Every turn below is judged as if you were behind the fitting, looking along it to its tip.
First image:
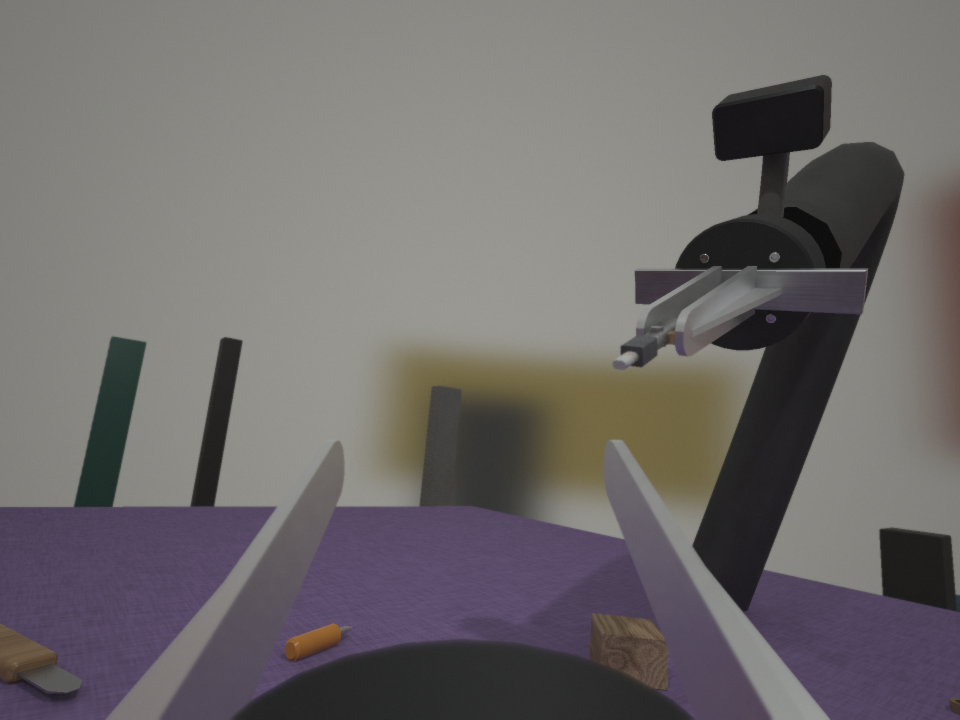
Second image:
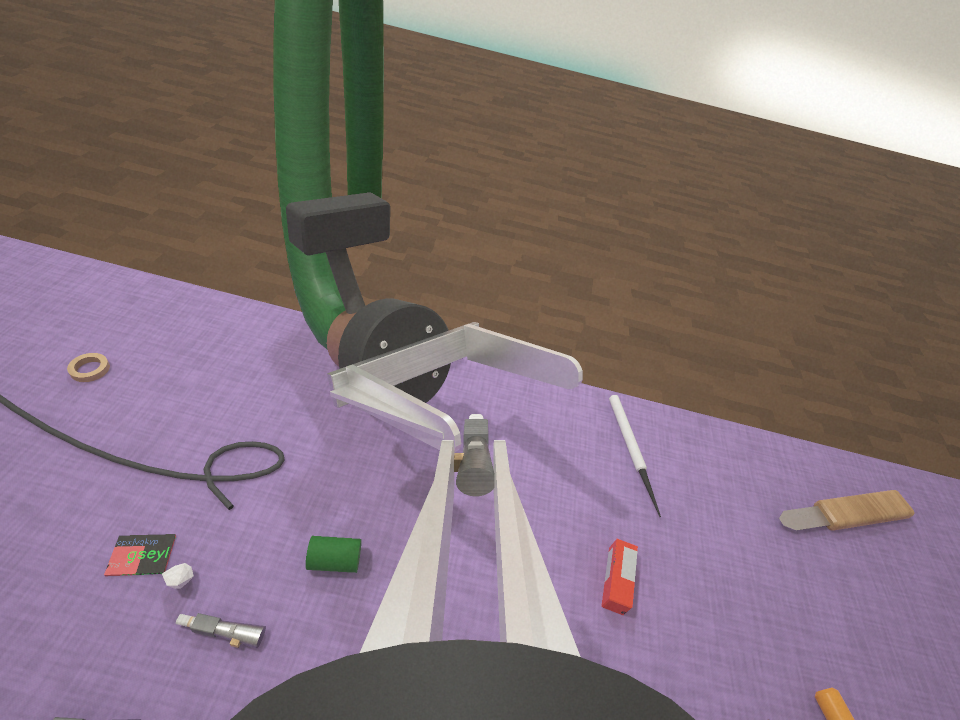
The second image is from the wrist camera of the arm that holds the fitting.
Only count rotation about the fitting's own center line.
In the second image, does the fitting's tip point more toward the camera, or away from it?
away
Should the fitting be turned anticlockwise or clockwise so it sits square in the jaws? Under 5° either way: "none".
none
